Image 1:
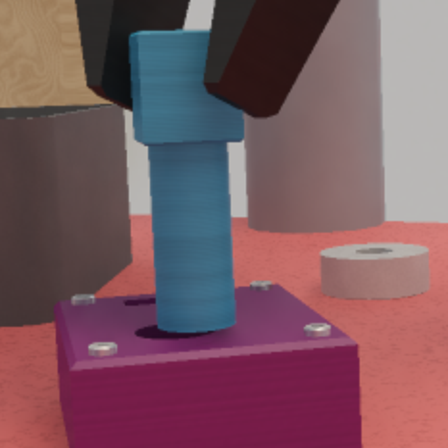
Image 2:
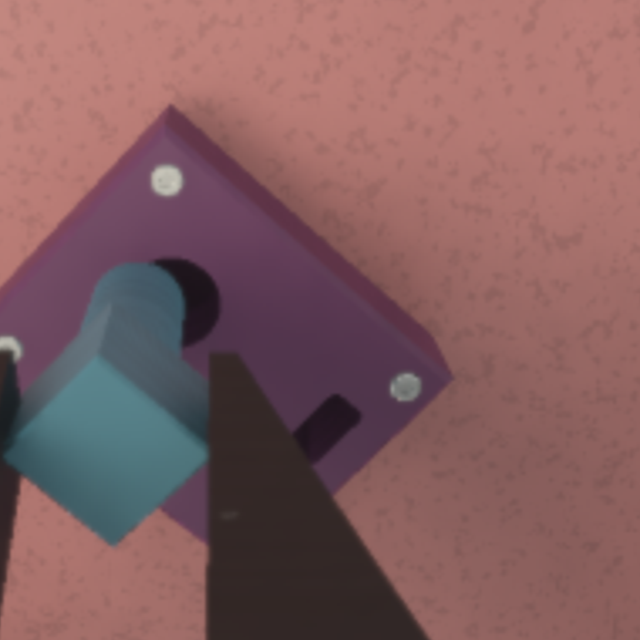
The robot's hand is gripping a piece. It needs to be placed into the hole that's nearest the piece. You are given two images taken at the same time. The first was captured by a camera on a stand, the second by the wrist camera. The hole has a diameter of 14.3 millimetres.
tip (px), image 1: [196, 324]
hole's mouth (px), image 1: [176, 330]
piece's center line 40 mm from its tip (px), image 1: [185, 87]
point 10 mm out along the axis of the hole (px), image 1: [173, 273]
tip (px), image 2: [137, 305]
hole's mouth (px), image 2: [171, 303]
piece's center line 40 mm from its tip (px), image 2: [112, 421]
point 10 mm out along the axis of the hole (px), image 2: [168, 327]
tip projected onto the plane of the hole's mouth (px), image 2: [138, 302]
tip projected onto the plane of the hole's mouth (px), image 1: [197, 333]
